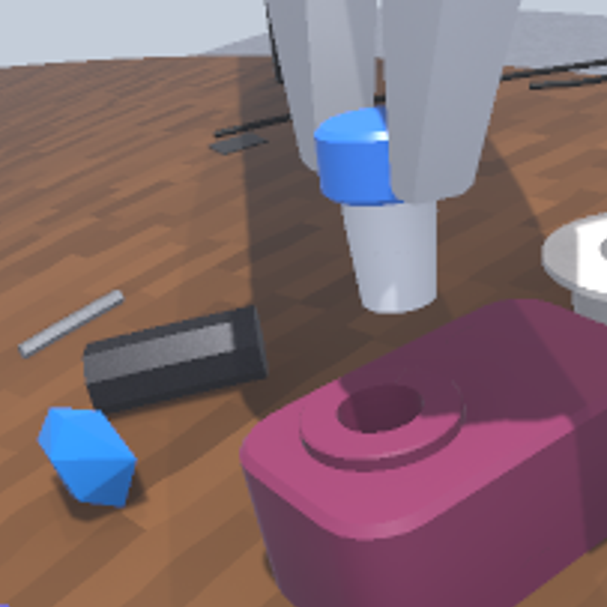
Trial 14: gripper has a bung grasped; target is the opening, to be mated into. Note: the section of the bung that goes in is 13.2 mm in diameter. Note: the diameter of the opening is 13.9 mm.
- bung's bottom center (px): (399, 297)
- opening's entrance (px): (380, 407)
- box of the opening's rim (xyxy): [336, 384, 424, 433]
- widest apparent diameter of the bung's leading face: 75 px
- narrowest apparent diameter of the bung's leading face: 29 px
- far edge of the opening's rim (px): (377, 385)
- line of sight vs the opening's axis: 58.4 degrees
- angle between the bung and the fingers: 4.0 degrees
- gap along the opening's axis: 17.5 mm
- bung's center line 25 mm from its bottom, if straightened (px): (379, 135)
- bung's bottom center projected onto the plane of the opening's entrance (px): (413, 397)

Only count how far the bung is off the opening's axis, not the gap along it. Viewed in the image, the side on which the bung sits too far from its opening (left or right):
Right

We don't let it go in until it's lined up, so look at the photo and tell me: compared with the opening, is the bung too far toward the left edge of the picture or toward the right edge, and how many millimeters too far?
Toward the right edge, 5.3 mm

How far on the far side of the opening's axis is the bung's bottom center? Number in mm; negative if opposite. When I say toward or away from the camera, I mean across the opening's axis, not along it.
1.5

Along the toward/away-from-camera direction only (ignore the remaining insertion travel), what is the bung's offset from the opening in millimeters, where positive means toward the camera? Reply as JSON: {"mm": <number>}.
{"mm": -1.5}
